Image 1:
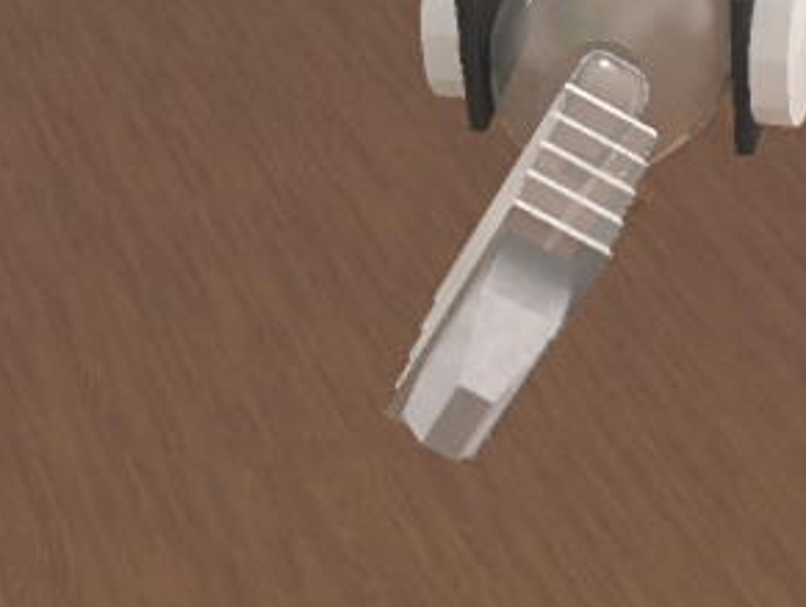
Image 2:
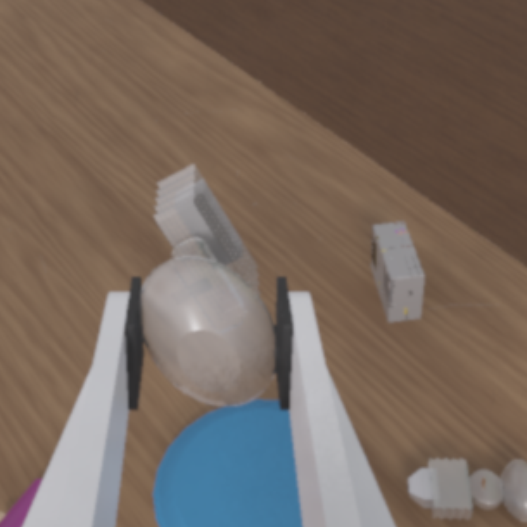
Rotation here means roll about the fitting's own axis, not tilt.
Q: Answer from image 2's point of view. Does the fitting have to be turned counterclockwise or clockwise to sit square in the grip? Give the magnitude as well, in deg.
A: Clockwise, 30 degrees
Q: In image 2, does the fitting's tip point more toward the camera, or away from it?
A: Away
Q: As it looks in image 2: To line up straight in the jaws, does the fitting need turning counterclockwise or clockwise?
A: Clockwise
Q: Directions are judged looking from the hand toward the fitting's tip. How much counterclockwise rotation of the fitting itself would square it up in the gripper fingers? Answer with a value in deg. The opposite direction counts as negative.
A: -30
